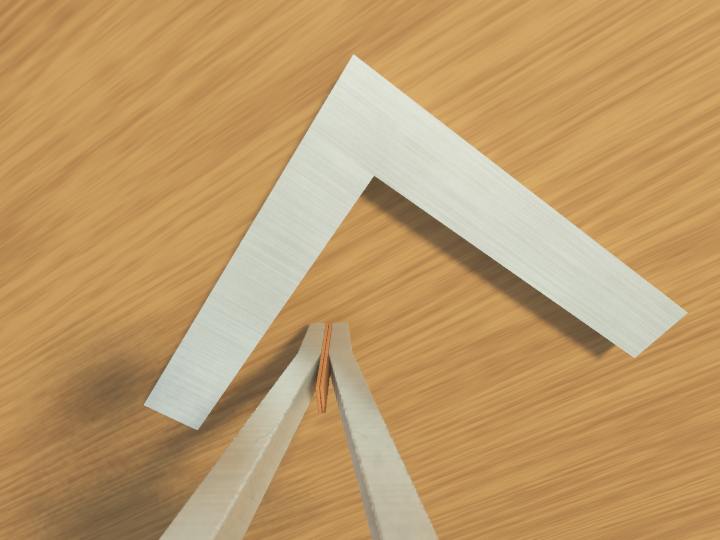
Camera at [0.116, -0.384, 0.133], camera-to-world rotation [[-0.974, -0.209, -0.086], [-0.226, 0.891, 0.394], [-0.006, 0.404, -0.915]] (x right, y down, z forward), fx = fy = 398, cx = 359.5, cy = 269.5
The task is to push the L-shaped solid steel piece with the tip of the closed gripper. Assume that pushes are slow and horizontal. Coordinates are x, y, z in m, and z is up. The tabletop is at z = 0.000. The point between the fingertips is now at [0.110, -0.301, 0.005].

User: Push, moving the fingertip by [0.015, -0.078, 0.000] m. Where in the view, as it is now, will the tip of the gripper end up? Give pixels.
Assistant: [331, 108]

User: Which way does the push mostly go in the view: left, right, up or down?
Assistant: up

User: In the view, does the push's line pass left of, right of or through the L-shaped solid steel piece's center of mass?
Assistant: Left of it

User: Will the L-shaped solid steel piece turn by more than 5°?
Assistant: Yes.

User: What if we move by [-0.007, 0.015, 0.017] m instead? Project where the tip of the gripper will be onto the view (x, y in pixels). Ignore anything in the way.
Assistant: [337, 398]

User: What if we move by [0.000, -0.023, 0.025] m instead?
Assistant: [338, 317]
